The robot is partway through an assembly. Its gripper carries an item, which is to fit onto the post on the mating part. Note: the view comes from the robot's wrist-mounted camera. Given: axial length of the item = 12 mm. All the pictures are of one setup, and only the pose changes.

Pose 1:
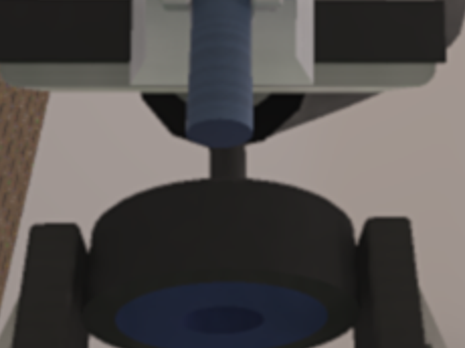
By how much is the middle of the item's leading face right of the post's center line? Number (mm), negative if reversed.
1.0
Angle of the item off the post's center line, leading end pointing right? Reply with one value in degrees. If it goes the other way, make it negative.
0.6
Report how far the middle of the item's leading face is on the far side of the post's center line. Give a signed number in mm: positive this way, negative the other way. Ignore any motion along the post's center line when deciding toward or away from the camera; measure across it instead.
4.4
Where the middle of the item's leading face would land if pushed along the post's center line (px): (226, 146)

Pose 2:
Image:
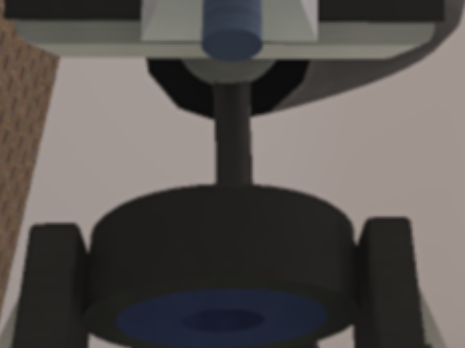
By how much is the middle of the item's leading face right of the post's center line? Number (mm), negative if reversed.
-0.8
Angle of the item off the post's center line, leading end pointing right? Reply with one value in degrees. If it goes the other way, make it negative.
0.0
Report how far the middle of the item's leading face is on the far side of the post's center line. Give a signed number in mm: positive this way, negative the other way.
4.5
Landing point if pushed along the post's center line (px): (226, 60)

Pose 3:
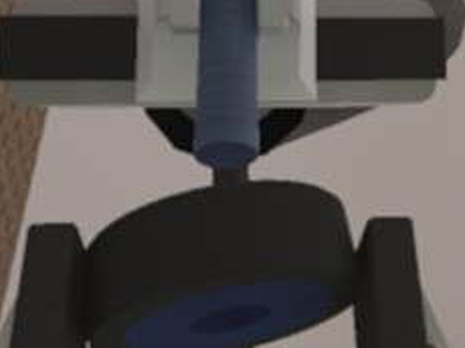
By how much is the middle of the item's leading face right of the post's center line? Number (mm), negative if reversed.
-1.2
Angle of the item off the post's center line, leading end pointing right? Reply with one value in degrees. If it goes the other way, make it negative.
-9.4
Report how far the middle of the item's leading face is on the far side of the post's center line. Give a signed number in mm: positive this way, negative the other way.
-1.3
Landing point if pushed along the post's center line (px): (218, 152)

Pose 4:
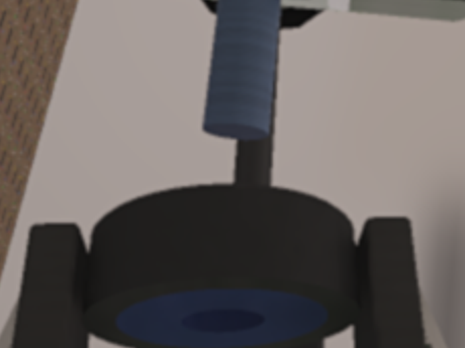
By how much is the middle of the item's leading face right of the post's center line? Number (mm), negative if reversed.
0.1
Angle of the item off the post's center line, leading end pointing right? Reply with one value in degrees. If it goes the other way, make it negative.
-5.4
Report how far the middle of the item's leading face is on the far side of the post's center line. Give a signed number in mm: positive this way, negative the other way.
2.5
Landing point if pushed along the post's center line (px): (235, 135)

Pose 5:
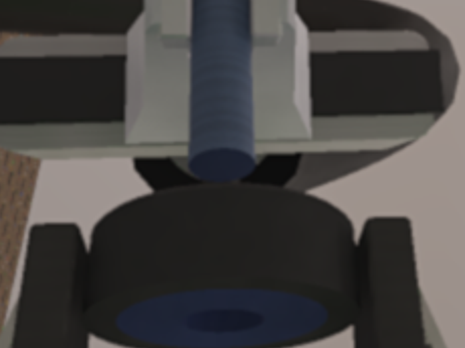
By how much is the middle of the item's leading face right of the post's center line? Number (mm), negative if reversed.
0.3
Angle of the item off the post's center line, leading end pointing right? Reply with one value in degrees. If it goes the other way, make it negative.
1.4
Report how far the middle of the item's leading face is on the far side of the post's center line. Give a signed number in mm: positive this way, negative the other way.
4.0
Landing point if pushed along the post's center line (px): (223, 178)

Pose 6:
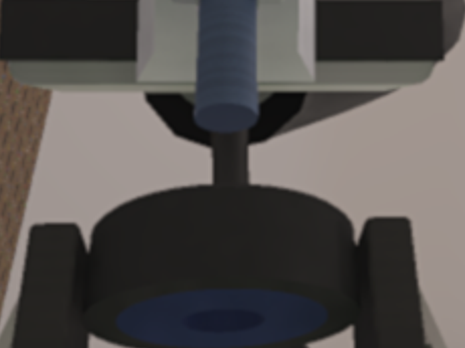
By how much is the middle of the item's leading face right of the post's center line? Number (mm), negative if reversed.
0.0
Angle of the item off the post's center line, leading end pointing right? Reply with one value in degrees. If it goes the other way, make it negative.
0.0
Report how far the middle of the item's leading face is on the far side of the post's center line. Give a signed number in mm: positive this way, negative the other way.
0.0
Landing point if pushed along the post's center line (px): (226, 118)
